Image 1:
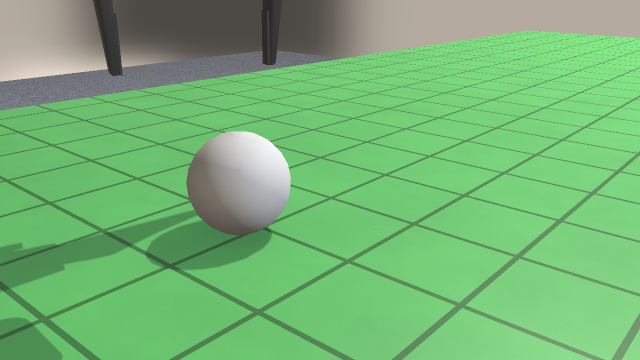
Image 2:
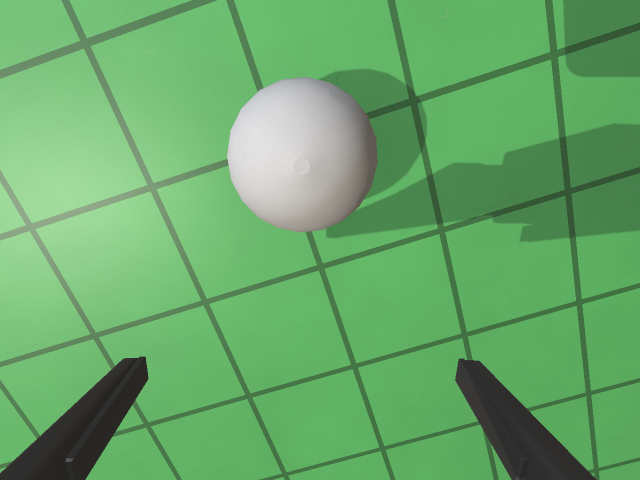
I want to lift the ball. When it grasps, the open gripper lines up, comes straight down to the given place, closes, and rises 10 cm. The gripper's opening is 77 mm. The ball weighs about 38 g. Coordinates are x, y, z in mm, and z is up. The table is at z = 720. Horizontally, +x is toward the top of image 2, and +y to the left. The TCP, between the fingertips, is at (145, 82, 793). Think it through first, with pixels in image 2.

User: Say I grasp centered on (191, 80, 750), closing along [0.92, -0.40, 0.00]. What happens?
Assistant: Open fingertips: (267, 265) and (362, 41)
Their height above the table: 30 mm
Way in: clear.
The fingers overlap it by 19 mm from their tips.
Width at the pads: 47 mm
Once gripped, the pads press on it about 10° from head-on.
Weight: about 38 g
Center of mass: (303, 158), 3 mm horizontally from the middle of where it's gripped
The pads can hold that.
Answer: It's held firmly, and lifts cleanly.
